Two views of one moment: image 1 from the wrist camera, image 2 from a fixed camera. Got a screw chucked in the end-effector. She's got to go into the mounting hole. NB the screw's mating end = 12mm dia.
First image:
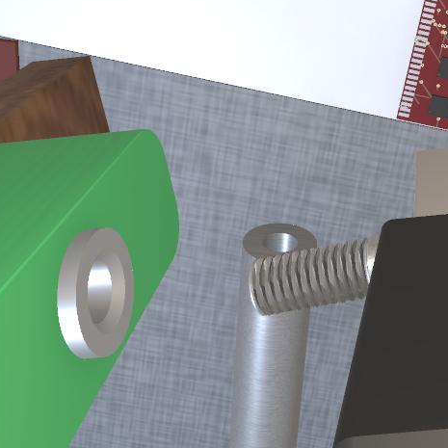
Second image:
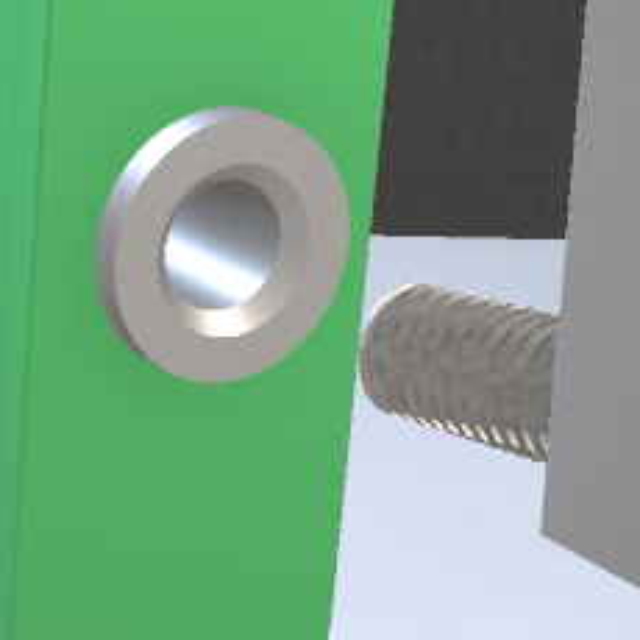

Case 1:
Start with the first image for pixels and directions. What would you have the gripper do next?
Swing the screw's rear end 5° toward the bottom of the picture and 8° to the far side, pivoting on its tip. Shift the screw 2 mm toward the top of the picture and 1 mm to the near side. Then push it straight in.
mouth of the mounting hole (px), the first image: (107, 290)
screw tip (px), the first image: (259, 287)
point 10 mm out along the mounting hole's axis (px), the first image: (154, 286)
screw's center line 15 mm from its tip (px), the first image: (328, 274)
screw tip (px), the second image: (406, 347)
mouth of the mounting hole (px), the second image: (234, 251)
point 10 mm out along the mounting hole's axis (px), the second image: (292, 279)
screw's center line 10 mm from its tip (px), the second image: (490, 371)
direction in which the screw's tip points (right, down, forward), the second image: [-0.61, -0.23, 0.76]
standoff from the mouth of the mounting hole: 31 mm
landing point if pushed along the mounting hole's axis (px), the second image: (212, 251)
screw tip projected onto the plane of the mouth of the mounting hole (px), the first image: (109, 300)

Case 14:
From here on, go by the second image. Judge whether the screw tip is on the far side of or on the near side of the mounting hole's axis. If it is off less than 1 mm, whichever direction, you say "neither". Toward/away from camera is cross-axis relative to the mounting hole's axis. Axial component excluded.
near side

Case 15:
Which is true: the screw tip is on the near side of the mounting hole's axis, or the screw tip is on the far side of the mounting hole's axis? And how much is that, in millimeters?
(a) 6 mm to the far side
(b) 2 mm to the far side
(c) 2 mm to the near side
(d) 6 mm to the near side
c
